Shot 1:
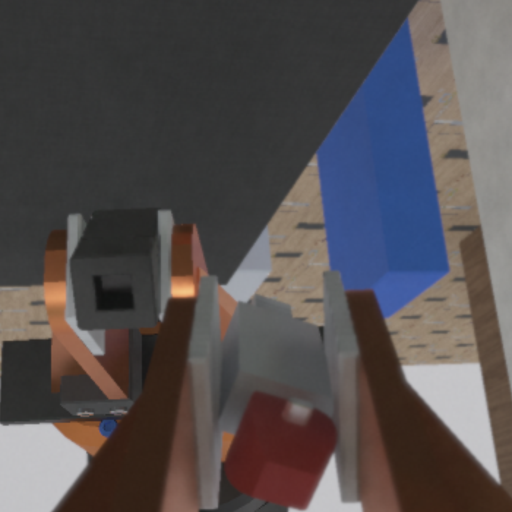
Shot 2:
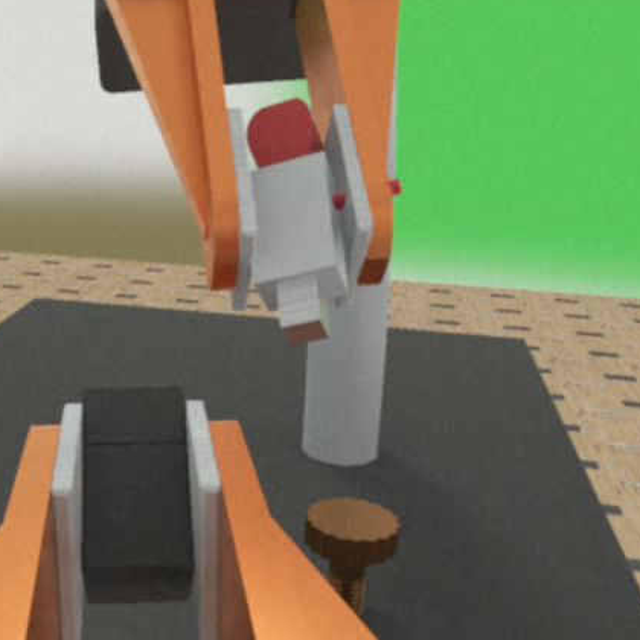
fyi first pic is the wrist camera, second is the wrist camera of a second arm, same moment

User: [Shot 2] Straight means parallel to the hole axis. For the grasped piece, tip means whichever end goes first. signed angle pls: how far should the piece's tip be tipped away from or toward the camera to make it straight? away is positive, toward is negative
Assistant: -2°
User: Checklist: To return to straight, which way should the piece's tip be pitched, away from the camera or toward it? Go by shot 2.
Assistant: The tip should be pitched 2° toward the camera.
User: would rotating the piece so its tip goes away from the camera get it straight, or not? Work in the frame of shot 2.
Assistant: no
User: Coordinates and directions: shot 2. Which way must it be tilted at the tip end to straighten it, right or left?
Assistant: right
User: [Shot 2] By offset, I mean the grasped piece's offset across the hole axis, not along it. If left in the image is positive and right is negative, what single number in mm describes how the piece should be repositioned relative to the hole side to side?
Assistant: +23.8 mm
